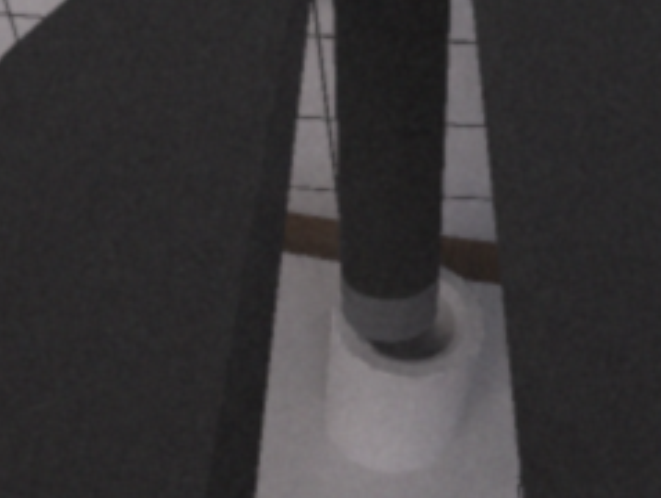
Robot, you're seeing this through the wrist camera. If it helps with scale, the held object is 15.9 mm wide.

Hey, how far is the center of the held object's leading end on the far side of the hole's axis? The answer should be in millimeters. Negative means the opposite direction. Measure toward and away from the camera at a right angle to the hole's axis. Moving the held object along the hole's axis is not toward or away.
-8.3

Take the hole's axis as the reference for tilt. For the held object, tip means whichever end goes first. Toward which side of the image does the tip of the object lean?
Right

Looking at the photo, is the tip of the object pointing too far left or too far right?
It's pointing too far right.

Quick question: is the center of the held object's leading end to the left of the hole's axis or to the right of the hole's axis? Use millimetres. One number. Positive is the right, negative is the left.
-3.4

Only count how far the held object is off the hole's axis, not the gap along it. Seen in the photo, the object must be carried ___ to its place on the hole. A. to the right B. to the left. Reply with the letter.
A

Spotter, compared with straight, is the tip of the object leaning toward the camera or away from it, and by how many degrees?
Toward the camera, 7.2°

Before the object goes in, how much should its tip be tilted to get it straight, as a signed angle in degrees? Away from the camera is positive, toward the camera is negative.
+7.2°

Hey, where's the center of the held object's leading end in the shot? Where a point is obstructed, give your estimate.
[389, 310]

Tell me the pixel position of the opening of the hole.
[409, 315]

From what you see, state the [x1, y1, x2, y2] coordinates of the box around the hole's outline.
[360, 278, 457, 355]

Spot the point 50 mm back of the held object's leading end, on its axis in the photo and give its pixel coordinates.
[391, 63]

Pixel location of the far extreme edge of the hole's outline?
[415, 278]

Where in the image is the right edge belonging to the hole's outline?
[457, 322]

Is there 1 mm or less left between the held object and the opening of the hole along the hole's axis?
No

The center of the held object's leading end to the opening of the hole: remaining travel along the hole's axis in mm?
12.7 mm

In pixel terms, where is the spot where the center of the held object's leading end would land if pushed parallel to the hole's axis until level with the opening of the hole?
[383, 350]
